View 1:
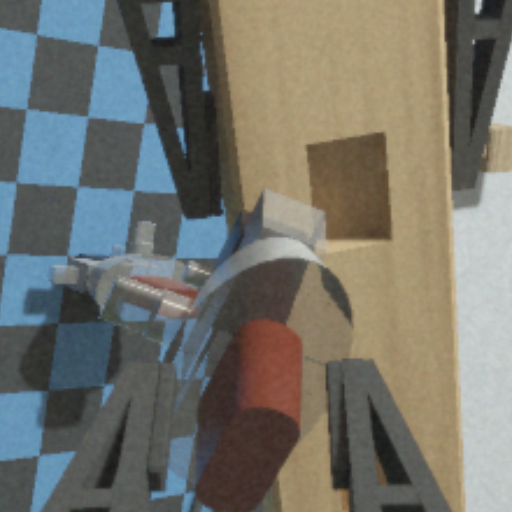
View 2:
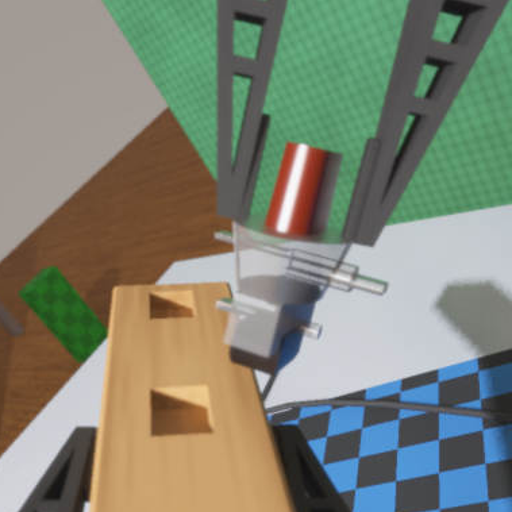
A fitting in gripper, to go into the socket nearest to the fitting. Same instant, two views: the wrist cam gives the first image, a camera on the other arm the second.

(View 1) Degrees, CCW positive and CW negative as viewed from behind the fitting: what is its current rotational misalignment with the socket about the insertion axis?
-29°
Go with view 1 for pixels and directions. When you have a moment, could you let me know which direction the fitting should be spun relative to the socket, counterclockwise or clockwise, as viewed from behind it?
Counterclockwise
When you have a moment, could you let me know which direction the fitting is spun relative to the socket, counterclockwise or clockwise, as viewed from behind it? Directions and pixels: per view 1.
Clockwise
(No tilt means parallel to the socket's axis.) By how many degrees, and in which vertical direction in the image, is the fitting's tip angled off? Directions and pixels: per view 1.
9° up
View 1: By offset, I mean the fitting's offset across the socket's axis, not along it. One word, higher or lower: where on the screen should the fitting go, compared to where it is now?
higher
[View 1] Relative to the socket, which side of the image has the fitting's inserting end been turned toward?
Right
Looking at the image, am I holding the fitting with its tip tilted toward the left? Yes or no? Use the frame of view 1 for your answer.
No
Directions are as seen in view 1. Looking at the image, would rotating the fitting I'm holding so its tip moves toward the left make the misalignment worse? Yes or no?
No
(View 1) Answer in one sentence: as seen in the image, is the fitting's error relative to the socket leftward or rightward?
Its error is leftward.
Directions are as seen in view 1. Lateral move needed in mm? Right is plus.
18 mm
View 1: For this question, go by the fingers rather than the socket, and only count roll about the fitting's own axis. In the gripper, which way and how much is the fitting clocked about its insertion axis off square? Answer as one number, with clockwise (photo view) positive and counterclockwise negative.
25°
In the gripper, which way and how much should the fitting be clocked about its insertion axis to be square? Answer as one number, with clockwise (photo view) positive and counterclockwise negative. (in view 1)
-25°
